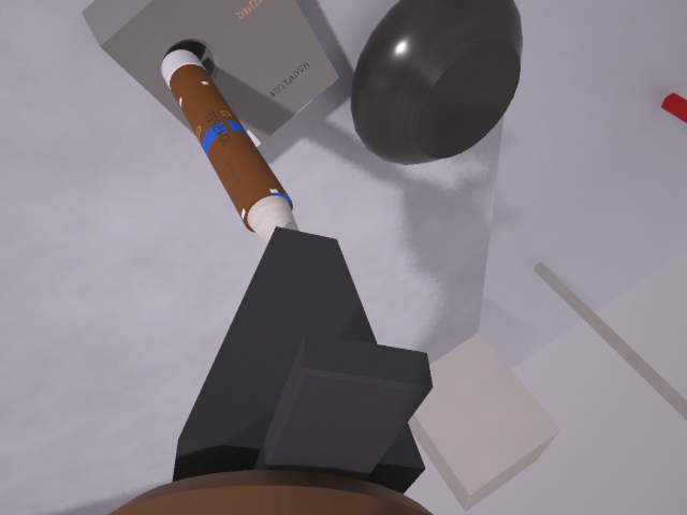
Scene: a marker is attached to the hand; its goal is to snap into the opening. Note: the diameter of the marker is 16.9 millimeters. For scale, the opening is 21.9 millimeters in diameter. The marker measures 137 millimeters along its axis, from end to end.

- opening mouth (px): [191, 67]
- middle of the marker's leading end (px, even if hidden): [180, 67]
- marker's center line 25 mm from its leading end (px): [198, 97]
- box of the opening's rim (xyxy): [166, 42, 215, 90]
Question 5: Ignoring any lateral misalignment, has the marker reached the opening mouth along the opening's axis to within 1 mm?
yes
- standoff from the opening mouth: 0.5 mm
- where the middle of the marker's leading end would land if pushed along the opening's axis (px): [180, 67]
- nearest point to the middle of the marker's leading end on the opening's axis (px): [191, 68]
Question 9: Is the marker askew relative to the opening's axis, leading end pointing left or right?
right
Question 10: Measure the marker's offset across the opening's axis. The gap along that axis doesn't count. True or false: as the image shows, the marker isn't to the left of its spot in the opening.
False
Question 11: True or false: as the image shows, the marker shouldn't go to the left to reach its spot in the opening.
True
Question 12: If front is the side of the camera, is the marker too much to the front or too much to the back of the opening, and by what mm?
Too much to the front, 2.9 mm.
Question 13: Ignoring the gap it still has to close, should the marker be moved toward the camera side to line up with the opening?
No
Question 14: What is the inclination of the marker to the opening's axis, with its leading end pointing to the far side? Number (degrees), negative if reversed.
2
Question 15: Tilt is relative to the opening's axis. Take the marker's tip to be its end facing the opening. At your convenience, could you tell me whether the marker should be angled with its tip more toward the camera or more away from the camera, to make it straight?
Toward
